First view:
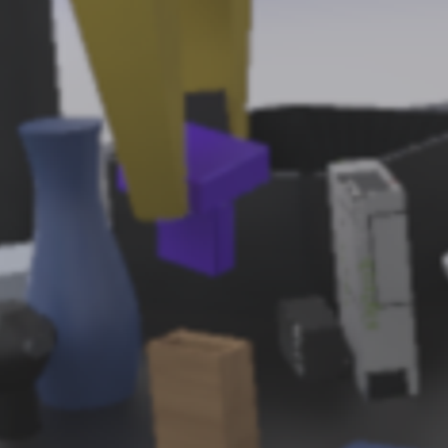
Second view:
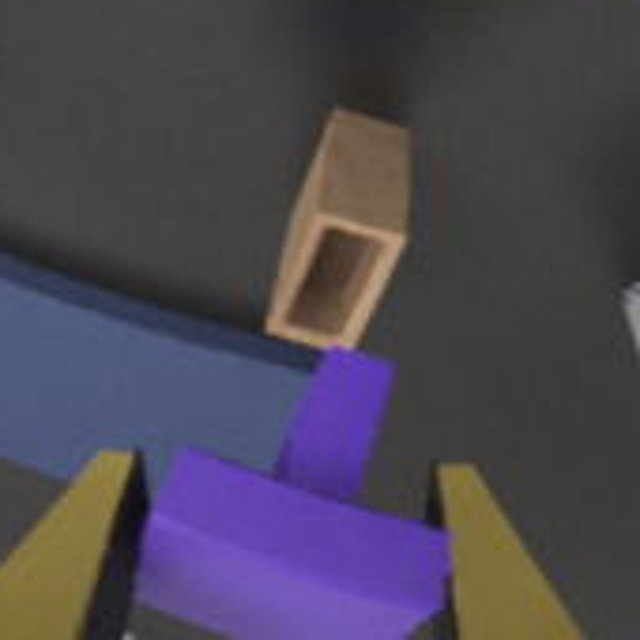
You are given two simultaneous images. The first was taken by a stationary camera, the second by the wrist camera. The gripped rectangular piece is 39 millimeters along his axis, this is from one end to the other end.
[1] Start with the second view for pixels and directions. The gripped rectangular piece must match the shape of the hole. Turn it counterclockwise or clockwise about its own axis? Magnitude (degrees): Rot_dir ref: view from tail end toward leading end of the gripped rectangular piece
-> Clockwise, 1.4°
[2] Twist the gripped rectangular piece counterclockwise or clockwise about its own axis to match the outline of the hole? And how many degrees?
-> Clockwise, 1.4°
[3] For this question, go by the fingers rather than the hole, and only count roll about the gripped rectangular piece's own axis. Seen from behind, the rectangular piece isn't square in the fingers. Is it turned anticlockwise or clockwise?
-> clockwise
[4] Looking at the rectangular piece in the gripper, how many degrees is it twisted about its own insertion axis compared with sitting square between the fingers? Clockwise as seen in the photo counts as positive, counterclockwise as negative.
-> 14.9°
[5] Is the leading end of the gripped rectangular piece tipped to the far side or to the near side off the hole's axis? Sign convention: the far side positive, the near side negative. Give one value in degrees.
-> -9.3
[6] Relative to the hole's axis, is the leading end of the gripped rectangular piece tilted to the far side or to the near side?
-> Near side
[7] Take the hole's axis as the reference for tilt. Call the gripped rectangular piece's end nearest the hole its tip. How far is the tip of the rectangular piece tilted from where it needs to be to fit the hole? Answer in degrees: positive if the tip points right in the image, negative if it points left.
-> +9.2°
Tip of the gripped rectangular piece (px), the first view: (195, 260)
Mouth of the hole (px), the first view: (198, 343)
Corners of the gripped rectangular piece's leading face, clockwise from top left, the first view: (157, 255), (176, 244), (234, 264), (215, 275)
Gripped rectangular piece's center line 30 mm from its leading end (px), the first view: (194, 176)
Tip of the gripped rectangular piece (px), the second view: (341, 395)
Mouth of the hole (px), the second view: (333, 288)
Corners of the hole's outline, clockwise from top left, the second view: (326, 227), (386, 245), (339, 342), (283, 326)
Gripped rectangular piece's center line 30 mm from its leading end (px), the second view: (283, 555)
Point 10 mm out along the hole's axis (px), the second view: (328, 323)
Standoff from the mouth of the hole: 27.3 mm
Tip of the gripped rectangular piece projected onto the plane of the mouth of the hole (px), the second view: (352, 290)
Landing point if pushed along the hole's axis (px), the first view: (203, 340)
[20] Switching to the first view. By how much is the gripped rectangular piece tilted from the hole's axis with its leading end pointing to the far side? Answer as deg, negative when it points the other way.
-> 12.6
